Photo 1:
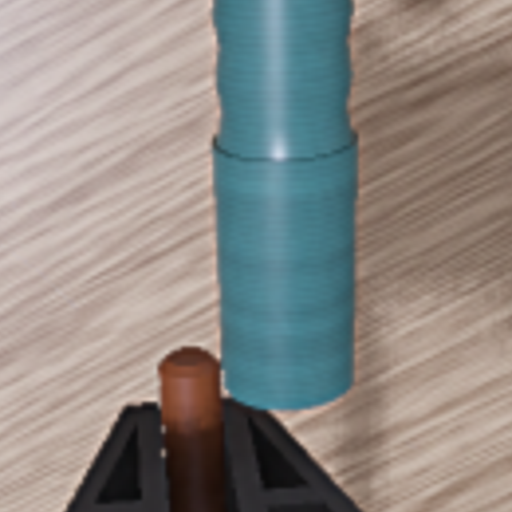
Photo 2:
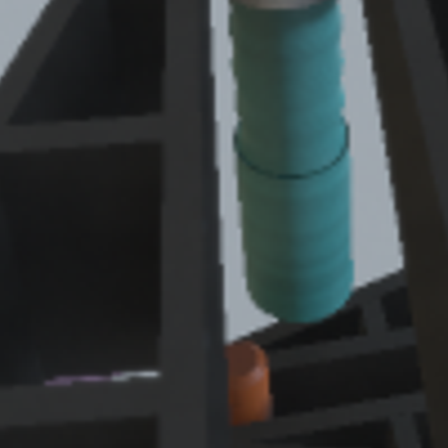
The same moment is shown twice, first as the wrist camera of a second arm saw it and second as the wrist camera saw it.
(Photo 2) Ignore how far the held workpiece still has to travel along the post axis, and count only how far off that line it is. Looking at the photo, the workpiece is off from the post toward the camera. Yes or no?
No
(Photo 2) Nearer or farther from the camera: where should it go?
nearer
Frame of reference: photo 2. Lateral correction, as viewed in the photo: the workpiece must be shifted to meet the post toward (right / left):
Left
